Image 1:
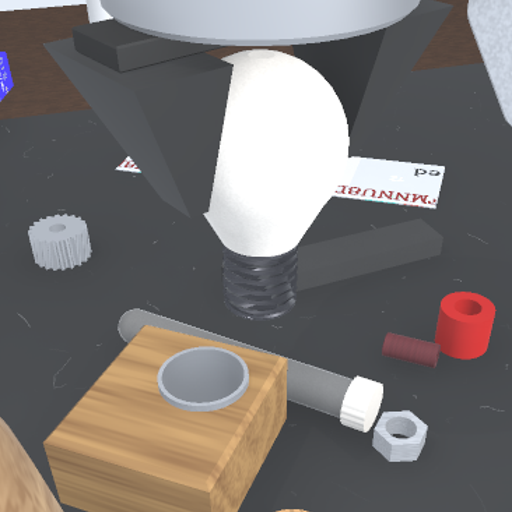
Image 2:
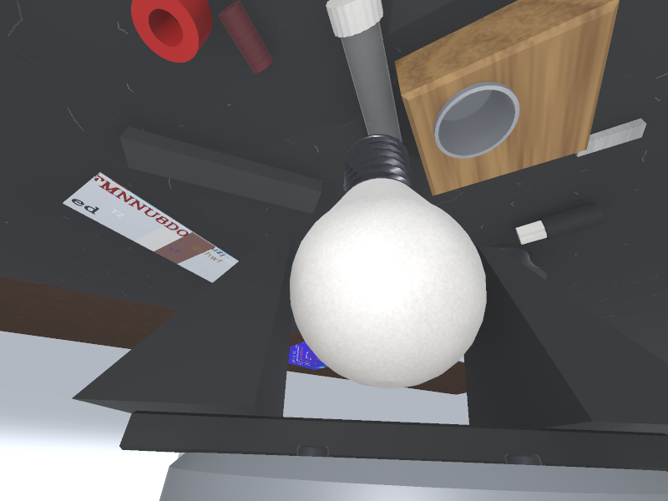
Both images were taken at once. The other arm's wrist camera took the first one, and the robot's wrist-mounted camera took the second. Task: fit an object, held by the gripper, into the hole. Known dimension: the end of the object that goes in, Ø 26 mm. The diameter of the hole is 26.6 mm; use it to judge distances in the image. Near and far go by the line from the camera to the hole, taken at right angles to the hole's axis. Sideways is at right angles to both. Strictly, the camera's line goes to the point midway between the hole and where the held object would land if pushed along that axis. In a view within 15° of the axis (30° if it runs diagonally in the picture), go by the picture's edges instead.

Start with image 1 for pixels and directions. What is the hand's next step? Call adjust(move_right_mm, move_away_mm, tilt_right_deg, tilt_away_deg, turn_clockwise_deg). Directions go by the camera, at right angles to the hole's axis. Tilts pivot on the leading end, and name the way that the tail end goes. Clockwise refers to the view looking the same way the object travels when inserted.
adjust(-20.4, -32.3, -1, 0, 0)
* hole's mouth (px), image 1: (203,374)
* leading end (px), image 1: (259,301)
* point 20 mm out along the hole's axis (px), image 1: (198,325)
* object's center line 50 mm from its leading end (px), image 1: (260,168)
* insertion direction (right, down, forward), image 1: [0.01, 0.77, 0.64]
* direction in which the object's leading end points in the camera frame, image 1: [-0.02, 0.77, 0.64]
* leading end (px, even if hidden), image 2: (376,161)
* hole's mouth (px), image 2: (475,125)
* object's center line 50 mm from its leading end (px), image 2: (381,264)
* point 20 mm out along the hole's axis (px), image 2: (490,159)
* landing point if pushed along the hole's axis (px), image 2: (375,152)
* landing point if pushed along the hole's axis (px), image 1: (260,313)
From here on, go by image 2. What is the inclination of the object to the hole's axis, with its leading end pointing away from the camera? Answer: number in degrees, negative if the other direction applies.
1
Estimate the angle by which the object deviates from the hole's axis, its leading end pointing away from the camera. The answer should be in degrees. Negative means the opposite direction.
1
